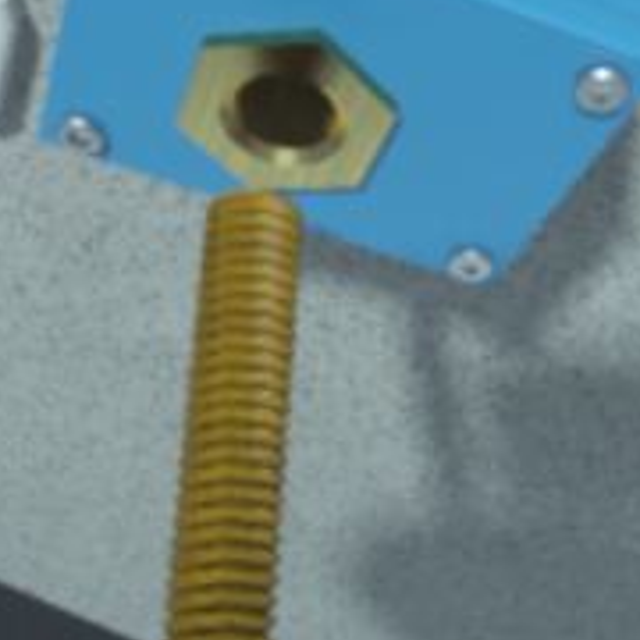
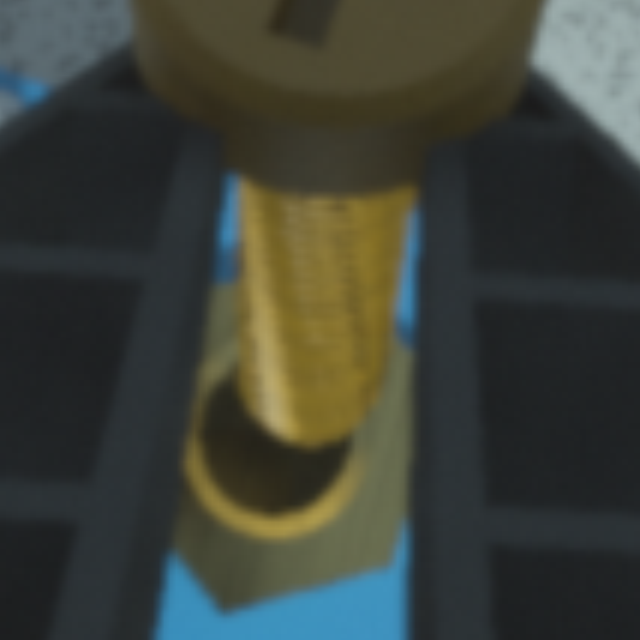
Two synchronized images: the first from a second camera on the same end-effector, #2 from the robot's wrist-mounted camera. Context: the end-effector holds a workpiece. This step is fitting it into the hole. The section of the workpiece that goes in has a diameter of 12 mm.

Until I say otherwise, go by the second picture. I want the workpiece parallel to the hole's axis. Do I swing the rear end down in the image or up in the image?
down
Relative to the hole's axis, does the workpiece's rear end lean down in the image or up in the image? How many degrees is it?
7 degrees up
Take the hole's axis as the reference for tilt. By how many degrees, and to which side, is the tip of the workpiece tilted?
6° to the right
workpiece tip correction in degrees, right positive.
-6
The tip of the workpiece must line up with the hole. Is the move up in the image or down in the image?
down
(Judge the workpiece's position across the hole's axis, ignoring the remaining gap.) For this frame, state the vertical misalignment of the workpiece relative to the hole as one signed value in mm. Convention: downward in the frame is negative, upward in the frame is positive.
+3 mm
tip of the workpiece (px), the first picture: [254, 213]
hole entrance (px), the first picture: [283, 121]
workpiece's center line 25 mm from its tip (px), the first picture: [238, 404]
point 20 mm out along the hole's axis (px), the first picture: [253, 247]
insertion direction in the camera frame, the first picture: [0.15, -0.83, 0.54]
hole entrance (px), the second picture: [278, 428]
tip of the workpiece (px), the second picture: [313, 367]
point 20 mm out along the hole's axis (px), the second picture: [307, 387]
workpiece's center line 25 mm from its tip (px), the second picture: [320, 257]
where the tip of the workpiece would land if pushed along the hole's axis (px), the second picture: [295, 394]
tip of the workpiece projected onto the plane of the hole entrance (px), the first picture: [272, 134]
